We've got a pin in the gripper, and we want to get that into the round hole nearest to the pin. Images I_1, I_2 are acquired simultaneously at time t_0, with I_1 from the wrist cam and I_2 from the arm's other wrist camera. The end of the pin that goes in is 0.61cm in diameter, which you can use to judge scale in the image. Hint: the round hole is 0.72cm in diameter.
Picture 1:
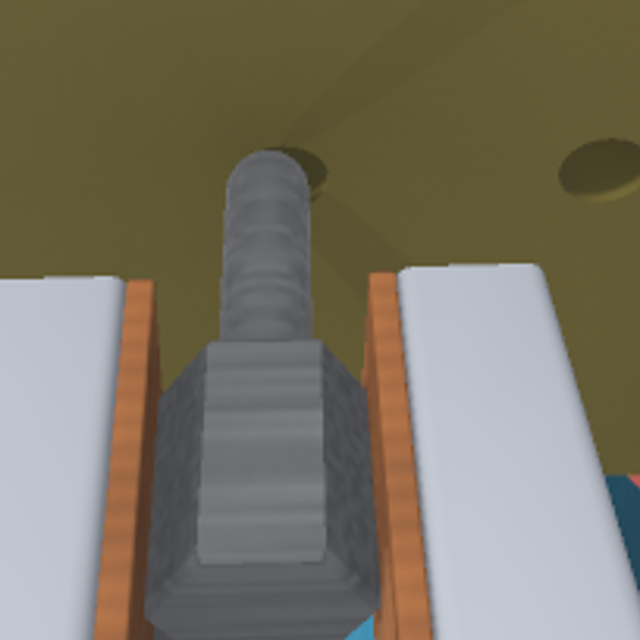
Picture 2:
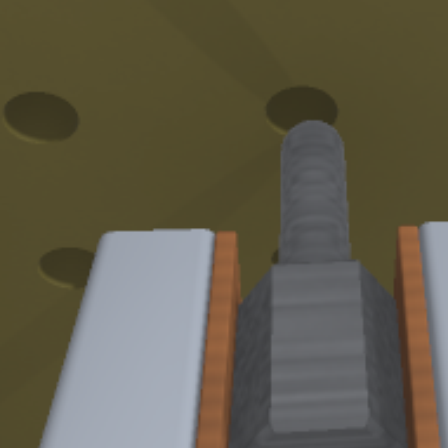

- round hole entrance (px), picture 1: (281, 179)
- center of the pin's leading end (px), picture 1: (268, 161)
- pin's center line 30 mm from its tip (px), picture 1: (262, 579)
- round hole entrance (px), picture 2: (301, 112)
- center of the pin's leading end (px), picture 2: (312, 128)
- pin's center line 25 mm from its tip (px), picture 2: (317, 376)
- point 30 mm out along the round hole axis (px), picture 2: (297, 425)
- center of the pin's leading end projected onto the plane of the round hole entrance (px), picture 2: (312, 127)
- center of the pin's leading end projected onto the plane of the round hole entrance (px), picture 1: (268, 160)
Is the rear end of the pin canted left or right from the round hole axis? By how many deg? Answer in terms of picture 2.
right, 1°
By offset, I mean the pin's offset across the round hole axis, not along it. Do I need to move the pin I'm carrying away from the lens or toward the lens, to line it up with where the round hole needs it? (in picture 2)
I need to move it toward the lens.
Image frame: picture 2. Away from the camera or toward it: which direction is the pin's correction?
Toward the camera.
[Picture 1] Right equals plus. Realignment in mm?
1.0 mm
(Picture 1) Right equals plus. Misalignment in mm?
-1.0 mm
